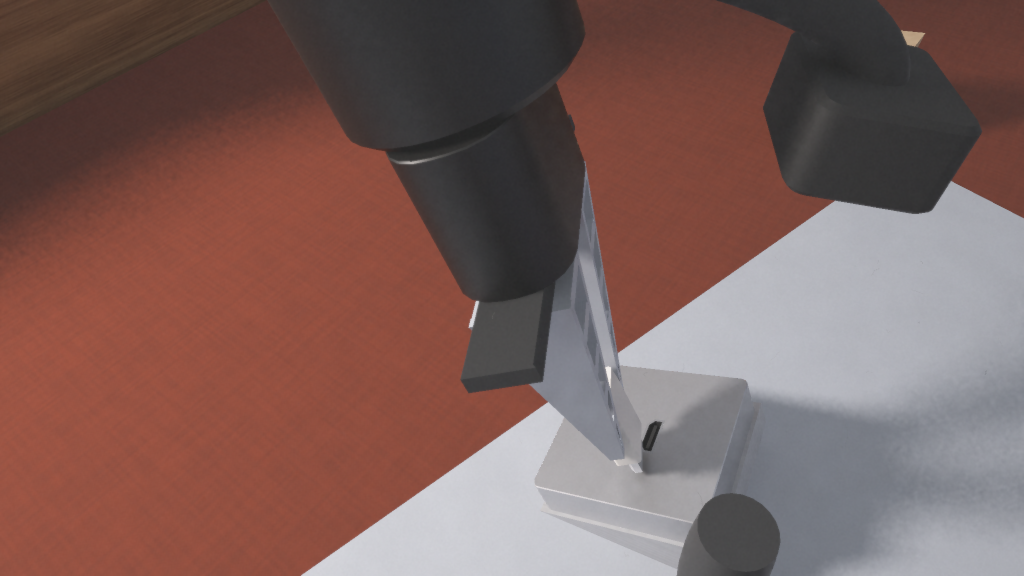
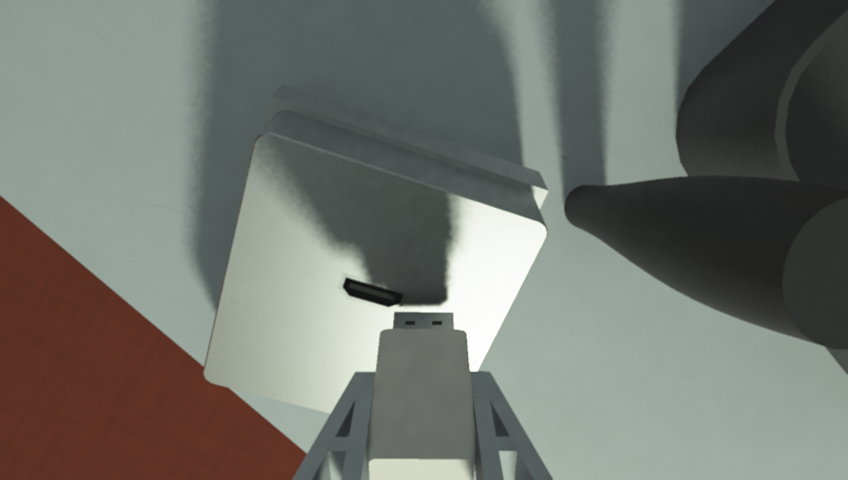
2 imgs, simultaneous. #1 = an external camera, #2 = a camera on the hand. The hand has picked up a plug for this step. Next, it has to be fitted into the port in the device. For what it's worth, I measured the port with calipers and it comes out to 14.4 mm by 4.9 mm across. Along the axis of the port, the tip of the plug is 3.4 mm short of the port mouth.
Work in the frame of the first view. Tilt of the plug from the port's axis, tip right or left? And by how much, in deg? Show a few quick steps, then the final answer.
Tip at (637, 457)
10 mm back along its center line: (628, 442)
If it were straight, that would be at (630, 442)
The difference has a component of 1.5 px left
At about 2.65 px/mm, that's 1.5 / 2.65 = 0.6 mm
Its back end leans asin(0.6 / 10) = 3° that way, so its tip points right
Final answer: 3° right

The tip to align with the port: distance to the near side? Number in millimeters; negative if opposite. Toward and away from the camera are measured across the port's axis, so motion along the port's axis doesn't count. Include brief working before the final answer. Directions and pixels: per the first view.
The first view: tip at (637, 457), port at (651, 435)
The second view: tip at (423, 318), port at (372, 293)
Let g be the gap along the axis, d the offset away from the first view's camera, and s the offset to the right in the first view
s ≈ -8.4 mm
In the first view it looks -5.9 mm out along the axis: 0.63 g + 0.78 d + 0.02 s = -5.9
In the second view it looks 12.9 mm across the axis (right is positive): -0.88 d - 0.47 s = 12.9
Solving: g = 3.5 mm, d = -10.2 mm
Final answer: -10.2

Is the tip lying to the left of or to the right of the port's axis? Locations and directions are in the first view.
Left

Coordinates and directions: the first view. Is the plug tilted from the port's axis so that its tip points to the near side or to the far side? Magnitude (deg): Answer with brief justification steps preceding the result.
If it were straight, the plug would be seen about 38° from end-on
It's seen about 40° from end-on
Its back end leans 40 - 38 = 2° to the far side, so its tip points to the near side
Final answer: 2° to the near side

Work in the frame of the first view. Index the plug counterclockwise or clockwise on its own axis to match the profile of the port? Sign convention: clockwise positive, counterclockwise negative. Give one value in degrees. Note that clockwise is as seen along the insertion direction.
+19
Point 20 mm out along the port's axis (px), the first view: (638, 404)
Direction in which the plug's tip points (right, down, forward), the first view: [0.42, 0.72, 0.56]
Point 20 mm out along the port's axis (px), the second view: (364, 347)
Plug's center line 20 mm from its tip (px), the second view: (422, 380)
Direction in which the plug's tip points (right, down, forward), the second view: [0.01, -0.53, 0.85]
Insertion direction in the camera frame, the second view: [0.00, -0.47, 0.88]
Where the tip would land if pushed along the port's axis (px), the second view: (423, 310)
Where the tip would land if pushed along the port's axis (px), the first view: (639, 462)

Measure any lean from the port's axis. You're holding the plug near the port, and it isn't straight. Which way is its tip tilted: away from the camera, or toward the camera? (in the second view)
toward

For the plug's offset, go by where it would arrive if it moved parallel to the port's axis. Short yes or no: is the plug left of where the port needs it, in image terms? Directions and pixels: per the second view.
No
